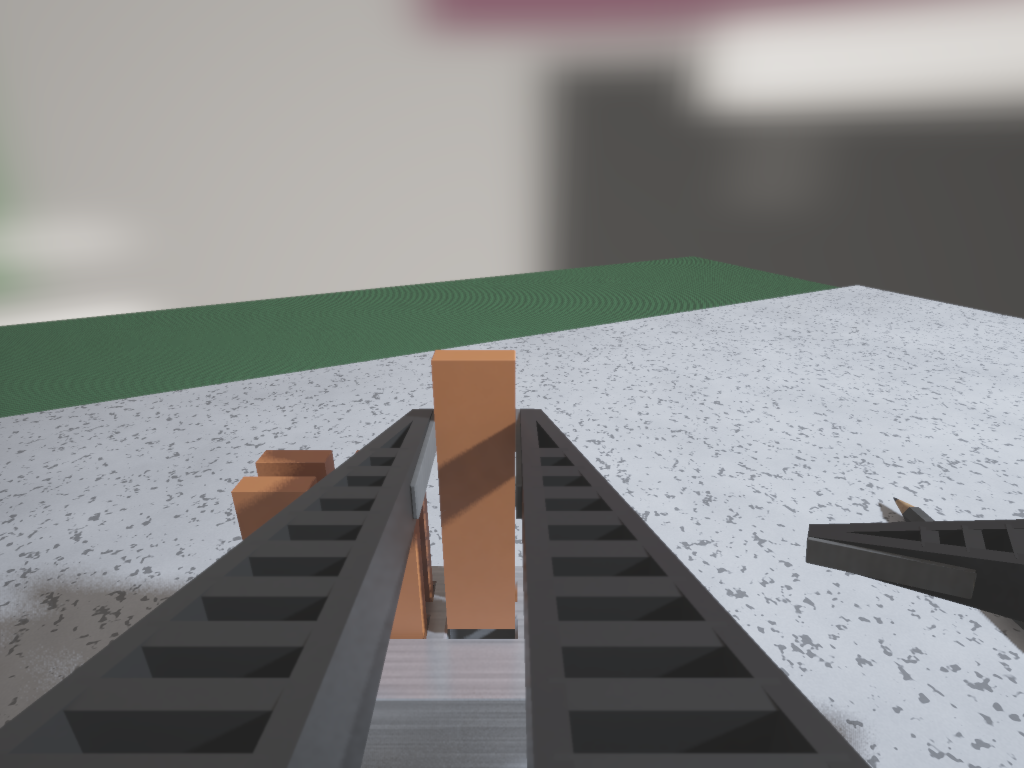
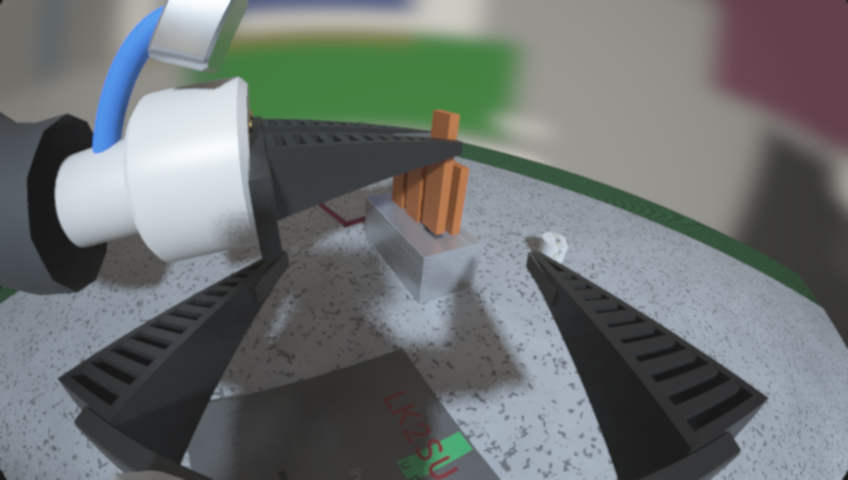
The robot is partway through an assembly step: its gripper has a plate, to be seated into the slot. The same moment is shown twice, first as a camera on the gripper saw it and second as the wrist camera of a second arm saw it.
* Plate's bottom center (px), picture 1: x=481, y=620
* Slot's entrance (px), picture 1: x=481, y=626
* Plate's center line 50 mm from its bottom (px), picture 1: x=476, y=444
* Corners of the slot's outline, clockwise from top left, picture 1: x=449, y=616, x=515, y=616, x=515, y=636, x=446, y=636
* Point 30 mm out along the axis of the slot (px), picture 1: x=478, y=528
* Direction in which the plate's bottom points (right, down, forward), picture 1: [0.00, 0.92, 0.38]
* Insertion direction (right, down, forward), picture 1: [0.00, 0.92, 0.38]
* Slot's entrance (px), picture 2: x=432, y=230
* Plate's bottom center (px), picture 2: x=432, y=227
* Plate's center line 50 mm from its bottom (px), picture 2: x=441, y=148
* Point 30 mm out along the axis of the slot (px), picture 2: x=437, y=185
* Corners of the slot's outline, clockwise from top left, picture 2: x=421, y=225, x=429, y=223, x=444, y=236, x=435, y=238
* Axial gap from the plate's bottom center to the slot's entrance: 2.2 mm
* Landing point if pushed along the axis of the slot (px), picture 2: x=432, y=231
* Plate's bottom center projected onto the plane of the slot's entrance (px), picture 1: x=482, y=626
